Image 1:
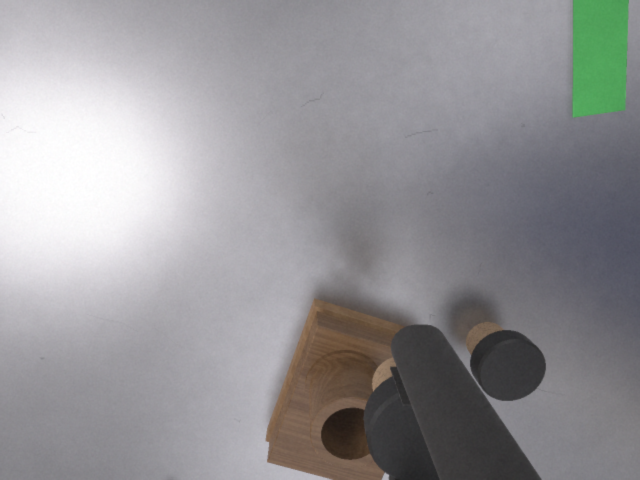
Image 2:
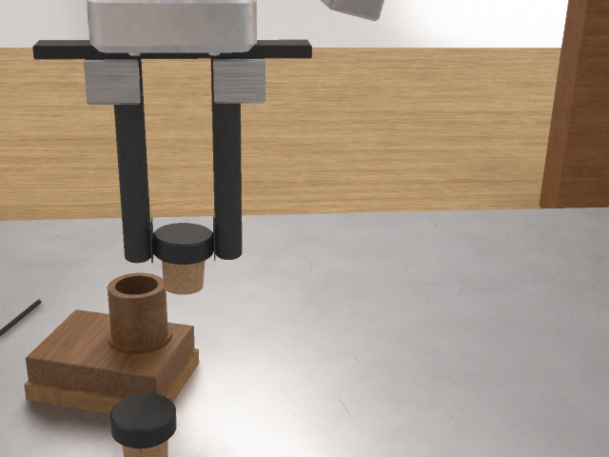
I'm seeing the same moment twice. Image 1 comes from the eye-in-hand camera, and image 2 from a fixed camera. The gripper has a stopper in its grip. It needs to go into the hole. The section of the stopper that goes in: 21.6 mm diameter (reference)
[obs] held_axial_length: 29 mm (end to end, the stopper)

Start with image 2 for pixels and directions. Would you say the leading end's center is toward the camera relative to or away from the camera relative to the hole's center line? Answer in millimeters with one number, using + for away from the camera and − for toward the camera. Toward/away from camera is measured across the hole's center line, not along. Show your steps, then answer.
Image 2: leading end at (183, 286), hole at (136, 285)
Image 1: leading end at (401, 382), hole at (351, 434)
Let g be the gap along the axis, d the offset away from image 2's camera, and s the offset to the right in image 2
s ≈ 23.9 mm
In image 2 it looks -2.3 mm out along the axis: 0.9 g + 0.44 d - 0.01 s = -2.3
In image 1 it looks 19.6 mm across the axis (right is positive): -1.0 d + 0.06 s = 19.6
Solving: g = 6.6 mm, d = -18.2 mm
Answer: -18.2

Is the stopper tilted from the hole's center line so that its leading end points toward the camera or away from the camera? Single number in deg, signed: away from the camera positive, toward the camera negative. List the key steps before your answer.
If it were straight, the stopper would be seen about 63° from end-on
It's seen about 64° from end-on
Its tail end leans 64 - 63 = 1° away from the camera, so its leading end points toward the camera
Answer: -1
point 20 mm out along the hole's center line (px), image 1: (357, 475)
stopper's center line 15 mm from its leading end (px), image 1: (411, 408)
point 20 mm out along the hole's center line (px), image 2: (134, 250)
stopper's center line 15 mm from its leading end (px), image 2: (183, 259)
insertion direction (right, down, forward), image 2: [-0.02, 0.92, 0.39]
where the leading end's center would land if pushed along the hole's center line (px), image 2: (183, 297)
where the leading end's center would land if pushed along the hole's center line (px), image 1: (397, 372)
